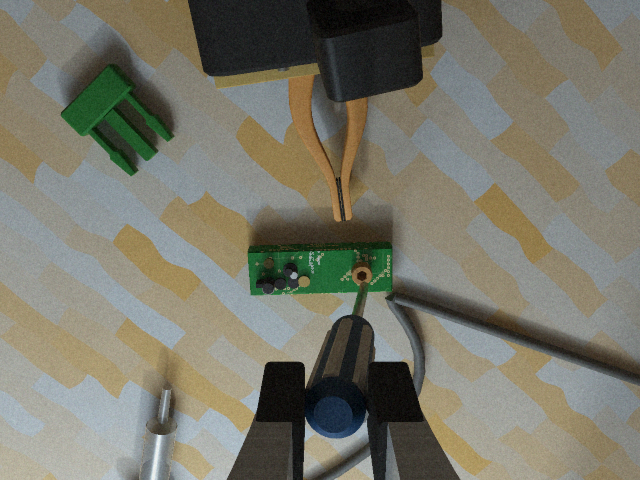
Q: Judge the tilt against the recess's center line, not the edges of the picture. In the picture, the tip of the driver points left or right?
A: right
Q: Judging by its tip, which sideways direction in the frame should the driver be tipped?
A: Left
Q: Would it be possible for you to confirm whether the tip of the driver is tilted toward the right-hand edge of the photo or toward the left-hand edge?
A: It is tilted toward the right-hand edge.
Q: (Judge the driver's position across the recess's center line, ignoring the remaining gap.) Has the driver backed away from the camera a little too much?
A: Yes
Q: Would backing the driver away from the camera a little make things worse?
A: Yes
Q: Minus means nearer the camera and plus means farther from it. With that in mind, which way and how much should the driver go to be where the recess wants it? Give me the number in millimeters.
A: -1.1 mm
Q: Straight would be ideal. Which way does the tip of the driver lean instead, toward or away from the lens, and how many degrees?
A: Away from the lens, 10°
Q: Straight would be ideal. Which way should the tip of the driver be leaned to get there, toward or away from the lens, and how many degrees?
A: Toward the lens, 10°
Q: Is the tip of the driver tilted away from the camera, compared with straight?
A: Yes
